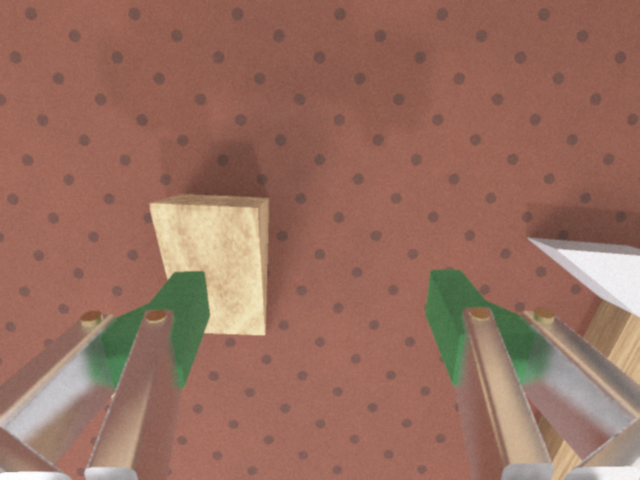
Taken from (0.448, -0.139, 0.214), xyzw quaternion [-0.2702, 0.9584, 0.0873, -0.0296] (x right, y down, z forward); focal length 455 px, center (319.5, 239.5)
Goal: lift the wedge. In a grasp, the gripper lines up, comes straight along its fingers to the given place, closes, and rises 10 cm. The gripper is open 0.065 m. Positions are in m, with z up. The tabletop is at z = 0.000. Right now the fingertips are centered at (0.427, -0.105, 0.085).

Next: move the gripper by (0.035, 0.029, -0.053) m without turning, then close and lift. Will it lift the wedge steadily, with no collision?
No

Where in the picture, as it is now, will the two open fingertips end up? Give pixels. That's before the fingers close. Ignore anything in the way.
(128, 270) and (286, 269)

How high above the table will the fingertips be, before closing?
0.032 m

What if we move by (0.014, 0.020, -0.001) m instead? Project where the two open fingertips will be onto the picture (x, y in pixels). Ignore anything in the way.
(134, 326) and (350, 324)

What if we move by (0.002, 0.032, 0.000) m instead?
(152, 377) and (364, 375)

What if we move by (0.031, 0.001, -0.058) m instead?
(174, 217) and (331, 216)

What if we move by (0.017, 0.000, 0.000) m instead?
(156, 263) and (379, 262)

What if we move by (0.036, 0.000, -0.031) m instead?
(139, 218) and (323, 217)

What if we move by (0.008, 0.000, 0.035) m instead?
(137, 324) and (435, 322)
